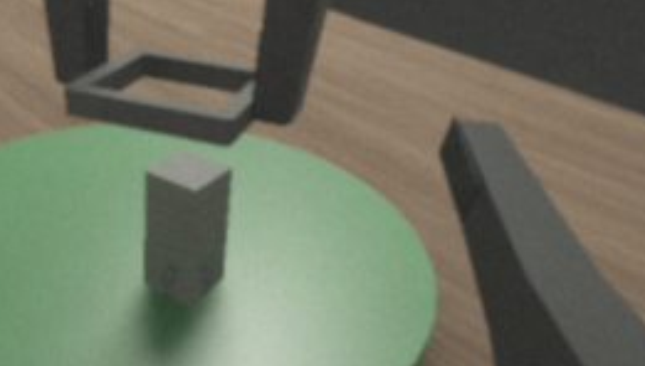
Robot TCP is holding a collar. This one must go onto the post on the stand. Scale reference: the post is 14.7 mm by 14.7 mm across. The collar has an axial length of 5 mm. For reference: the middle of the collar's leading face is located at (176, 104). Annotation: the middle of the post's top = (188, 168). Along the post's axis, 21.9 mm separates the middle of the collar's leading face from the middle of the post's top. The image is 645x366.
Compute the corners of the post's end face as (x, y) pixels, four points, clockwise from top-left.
(144, 170), (182, 148), (232, 166), (195, 190)

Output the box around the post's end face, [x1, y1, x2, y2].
[144, 148, 232, 190]

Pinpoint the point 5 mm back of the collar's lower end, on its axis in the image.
(178, 80)

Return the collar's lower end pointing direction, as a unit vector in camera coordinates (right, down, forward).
[-0.05, 0.90, 0.44]

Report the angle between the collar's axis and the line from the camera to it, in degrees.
71

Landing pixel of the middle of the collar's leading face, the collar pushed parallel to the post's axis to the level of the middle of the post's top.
(173, 198)

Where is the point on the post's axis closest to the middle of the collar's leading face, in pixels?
(192, 79)

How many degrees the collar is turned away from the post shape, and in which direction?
15° counterclockwise

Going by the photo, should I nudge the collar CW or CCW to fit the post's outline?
Nudge it 15° CW.

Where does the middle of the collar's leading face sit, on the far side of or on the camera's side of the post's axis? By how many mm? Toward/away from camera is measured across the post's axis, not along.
14.0 mm to the camera's side

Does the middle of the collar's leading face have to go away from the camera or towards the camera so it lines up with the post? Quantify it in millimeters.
14.0 mm away

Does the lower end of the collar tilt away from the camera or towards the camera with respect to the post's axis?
towards

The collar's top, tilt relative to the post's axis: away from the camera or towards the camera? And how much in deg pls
4 deg away

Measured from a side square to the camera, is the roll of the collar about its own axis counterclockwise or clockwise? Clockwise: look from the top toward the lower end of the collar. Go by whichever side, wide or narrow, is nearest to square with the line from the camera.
clockwise

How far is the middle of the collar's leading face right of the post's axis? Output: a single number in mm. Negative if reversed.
-3.1

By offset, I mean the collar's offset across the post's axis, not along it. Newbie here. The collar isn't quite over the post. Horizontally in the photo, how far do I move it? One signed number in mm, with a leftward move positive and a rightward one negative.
-3.1 mm
